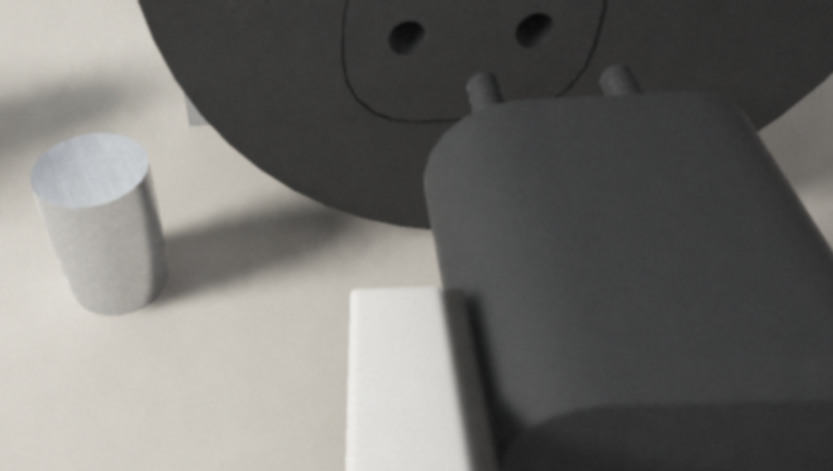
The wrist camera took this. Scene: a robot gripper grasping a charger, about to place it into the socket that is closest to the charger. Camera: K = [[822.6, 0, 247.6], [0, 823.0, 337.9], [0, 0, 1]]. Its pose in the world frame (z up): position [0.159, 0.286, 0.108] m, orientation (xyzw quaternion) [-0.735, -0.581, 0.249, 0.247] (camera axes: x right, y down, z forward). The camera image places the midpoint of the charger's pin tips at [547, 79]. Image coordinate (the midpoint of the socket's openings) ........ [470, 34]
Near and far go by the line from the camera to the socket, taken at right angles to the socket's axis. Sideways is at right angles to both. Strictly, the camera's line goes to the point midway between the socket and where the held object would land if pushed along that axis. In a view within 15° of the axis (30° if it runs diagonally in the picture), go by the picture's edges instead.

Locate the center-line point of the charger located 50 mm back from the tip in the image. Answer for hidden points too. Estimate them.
[648, 338]
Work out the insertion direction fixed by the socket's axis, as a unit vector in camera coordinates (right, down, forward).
[0.03, -0.76, 0.65]
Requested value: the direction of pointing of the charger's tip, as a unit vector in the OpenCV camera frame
[0.02, -0.76, 0.65]
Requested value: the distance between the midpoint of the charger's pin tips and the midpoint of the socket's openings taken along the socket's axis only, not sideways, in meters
0.0089 m
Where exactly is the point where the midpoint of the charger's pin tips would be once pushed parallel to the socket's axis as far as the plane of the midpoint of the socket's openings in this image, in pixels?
[535, 47]
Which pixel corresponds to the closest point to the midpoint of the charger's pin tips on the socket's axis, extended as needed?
[479, 66]
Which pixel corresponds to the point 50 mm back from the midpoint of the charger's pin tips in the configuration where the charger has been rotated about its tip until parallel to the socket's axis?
[646, 338]
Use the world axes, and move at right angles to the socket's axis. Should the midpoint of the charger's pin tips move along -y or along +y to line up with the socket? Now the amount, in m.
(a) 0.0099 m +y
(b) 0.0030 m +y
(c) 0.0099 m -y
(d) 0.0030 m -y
c
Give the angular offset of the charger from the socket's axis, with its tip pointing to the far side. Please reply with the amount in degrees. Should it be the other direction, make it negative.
0
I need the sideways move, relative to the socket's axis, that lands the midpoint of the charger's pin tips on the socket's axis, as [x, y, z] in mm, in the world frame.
[-2.3, -9.9, 2.7]
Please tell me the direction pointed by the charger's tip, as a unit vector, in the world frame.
[-0.97, 0.23, 0.00]
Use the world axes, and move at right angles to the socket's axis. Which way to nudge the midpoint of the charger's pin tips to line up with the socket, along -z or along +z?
+z
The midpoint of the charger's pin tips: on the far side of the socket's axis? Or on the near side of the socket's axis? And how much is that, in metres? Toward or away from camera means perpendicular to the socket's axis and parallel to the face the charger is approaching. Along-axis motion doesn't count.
far side, 0.0067 m
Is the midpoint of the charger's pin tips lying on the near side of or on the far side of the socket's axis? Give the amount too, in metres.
far side, 0.0067 m
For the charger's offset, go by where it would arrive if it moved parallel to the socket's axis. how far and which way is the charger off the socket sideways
8.1 mm right
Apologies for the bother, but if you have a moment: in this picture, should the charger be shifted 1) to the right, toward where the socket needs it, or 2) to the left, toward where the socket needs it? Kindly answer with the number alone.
2
